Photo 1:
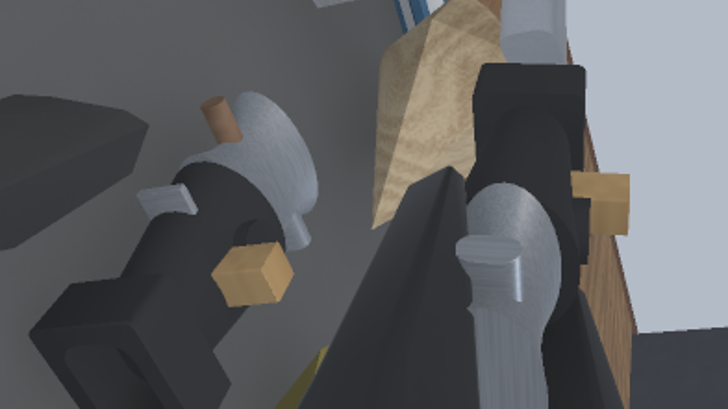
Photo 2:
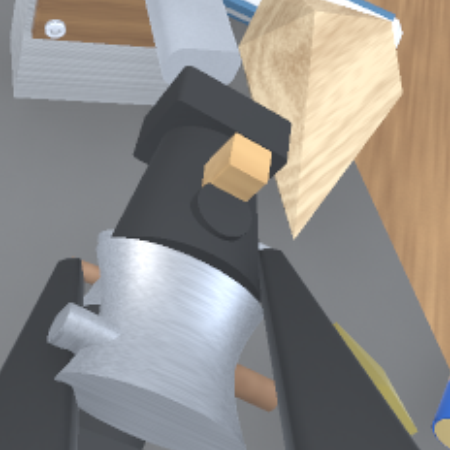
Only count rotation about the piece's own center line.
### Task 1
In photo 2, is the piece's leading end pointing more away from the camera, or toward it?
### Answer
Away
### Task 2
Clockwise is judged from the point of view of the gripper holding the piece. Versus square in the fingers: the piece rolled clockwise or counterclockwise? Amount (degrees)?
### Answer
30.7 deg clockwise
